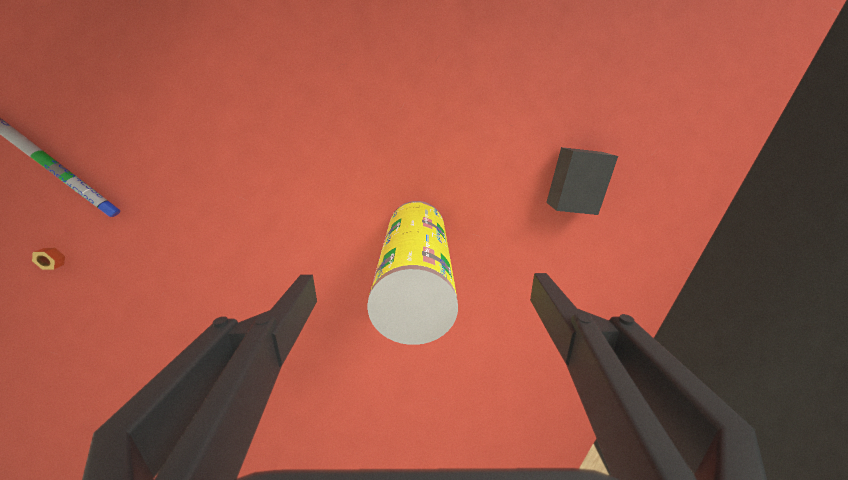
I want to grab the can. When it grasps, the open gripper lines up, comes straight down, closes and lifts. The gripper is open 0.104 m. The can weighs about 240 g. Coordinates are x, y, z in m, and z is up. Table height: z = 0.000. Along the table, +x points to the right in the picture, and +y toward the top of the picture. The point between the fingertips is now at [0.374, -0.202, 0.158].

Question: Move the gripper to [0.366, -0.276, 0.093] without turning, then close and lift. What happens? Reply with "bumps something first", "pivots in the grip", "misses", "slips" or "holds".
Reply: misses

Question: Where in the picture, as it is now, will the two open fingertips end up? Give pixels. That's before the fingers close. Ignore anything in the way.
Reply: [344, 326] and [481, 325]
